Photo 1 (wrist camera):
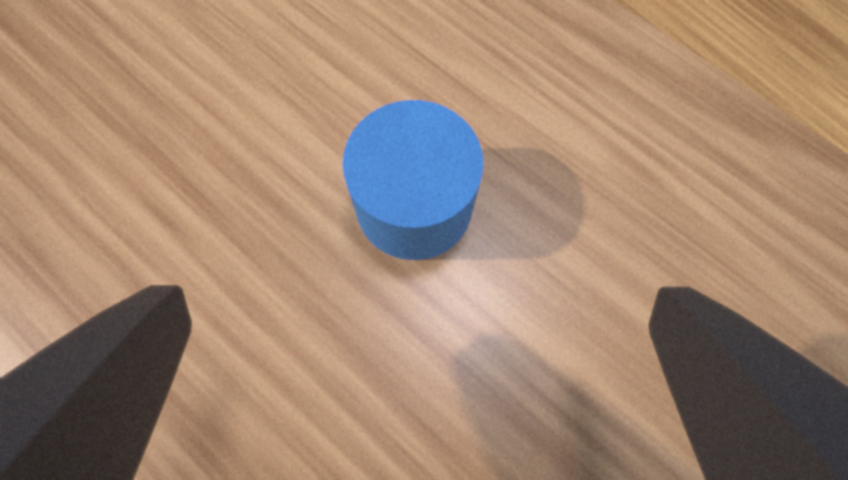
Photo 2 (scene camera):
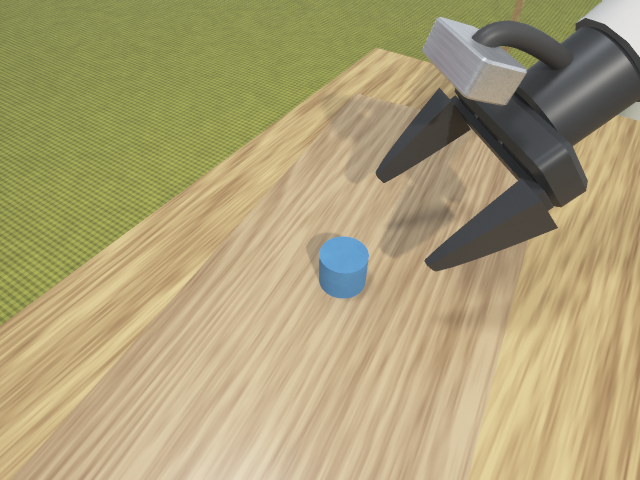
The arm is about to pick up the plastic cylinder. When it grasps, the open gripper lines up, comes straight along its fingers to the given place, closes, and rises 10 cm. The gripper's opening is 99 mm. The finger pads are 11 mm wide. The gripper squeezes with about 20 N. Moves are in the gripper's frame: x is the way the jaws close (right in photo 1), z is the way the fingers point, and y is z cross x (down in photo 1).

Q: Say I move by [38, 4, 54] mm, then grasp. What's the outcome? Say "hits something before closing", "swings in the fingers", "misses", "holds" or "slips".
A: hits something before closing
